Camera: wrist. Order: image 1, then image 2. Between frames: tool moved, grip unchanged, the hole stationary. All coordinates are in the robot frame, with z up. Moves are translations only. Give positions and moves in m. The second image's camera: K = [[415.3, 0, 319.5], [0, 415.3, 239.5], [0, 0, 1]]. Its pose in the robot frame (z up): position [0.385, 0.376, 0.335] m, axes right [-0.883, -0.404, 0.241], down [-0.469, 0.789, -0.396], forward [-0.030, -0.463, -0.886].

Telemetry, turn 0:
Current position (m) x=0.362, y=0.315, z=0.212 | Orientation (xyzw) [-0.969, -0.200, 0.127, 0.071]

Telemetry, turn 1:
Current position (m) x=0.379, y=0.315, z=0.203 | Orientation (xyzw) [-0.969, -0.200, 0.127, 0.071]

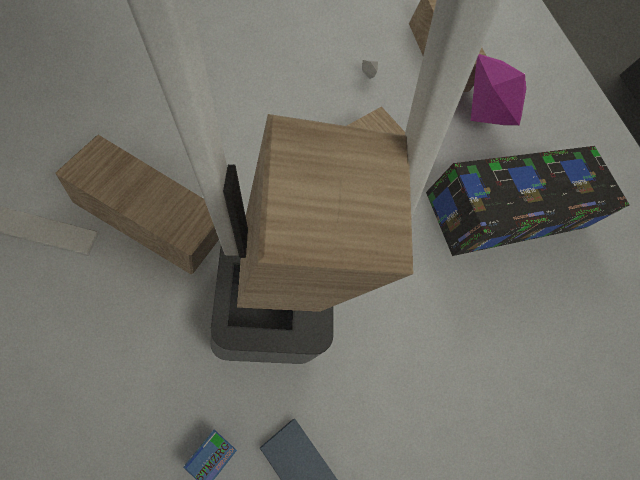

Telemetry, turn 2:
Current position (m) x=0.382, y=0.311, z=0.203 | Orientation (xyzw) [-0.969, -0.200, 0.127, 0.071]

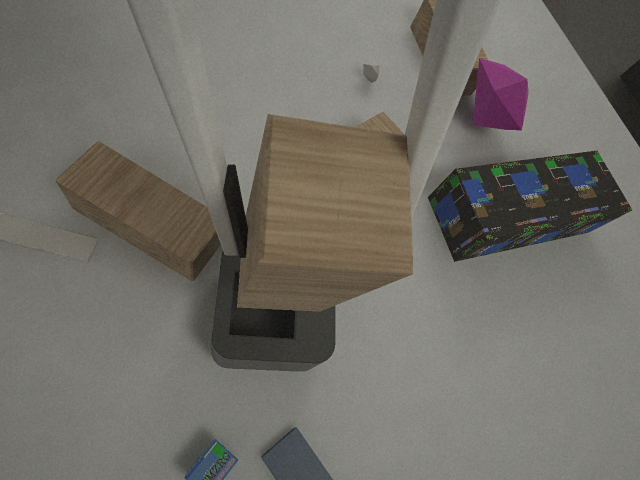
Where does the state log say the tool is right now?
x=0.382, y=0.311, z=0.203

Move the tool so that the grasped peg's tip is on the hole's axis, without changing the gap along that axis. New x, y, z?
x=0.382, y=0.311, z=0.203

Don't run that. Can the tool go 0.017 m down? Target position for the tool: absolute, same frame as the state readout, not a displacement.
x=0.382, y=0.311, z=0.186
